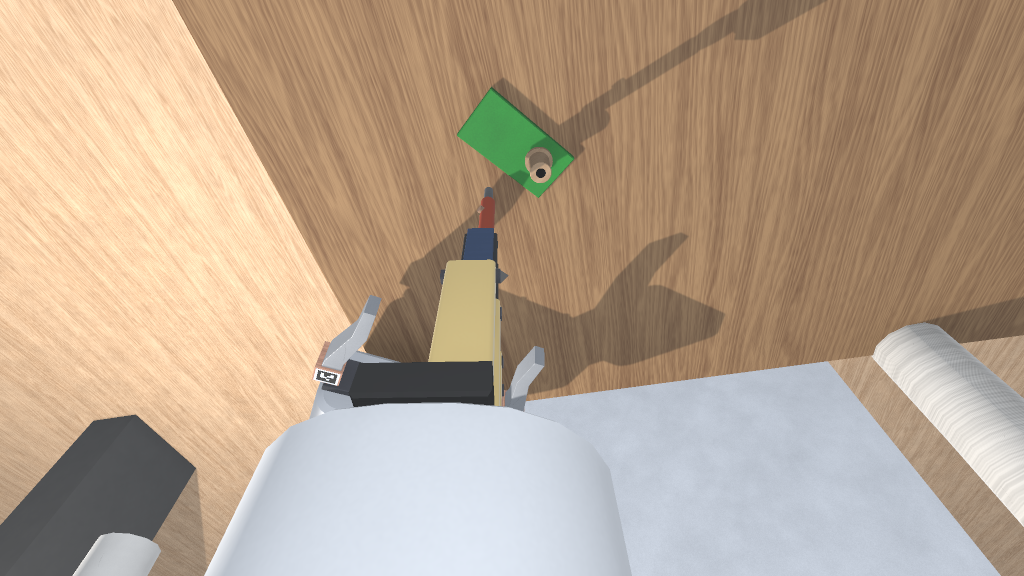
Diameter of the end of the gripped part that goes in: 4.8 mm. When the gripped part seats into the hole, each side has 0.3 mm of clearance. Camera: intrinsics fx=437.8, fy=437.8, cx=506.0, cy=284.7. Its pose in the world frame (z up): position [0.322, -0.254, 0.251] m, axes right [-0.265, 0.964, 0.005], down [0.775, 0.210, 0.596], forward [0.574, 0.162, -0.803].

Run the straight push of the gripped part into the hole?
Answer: No. Shift the gripped part 29 mm right and 8 mm toward the camera. Then guide it straight in.
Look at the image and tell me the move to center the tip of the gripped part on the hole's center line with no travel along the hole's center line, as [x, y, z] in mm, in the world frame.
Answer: [-17.1, 24.8, 0.0]
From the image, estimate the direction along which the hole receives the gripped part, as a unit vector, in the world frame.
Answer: [0.00, 0.00, -1.00]
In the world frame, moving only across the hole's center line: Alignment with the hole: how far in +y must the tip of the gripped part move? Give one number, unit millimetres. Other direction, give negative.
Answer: 25
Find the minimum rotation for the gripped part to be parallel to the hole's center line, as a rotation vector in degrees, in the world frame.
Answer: [0, 0, 0]
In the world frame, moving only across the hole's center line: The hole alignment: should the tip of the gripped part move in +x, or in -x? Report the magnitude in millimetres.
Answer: -x, 17 mm
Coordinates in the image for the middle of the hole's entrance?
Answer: x=540, y=173
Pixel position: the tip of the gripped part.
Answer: x=488, y=190
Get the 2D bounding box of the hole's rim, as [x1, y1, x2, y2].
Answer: [535, 168, 545, 178]
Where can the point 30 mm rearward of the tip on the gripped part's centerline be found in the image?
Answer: x=487, y=216
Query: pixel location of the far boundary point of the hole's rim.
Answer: x=540, y=178
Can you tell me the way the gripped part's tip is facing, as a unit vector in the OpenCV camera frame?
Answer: [-0.01, -0.60, 0.80]
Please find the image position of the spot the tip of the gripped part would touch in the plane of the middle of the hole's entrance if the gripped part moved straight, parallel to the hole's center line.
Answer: x=488, y=190
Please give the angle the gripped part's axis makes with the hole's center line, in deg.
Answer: 0°
